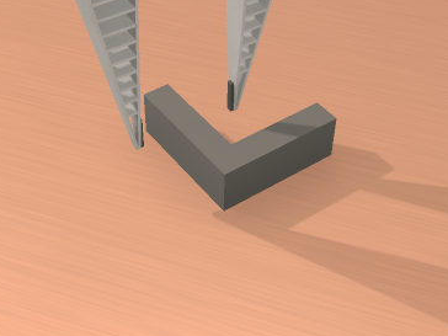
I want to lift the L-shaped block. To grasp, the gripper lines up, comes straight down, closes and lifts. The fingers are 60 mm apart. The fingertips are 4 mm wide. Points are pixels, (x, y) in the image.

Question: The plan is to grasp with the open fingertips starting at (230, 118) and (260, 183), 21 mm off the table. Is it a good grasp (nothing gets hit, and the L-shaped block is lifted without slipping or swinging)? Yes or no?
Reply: Yes
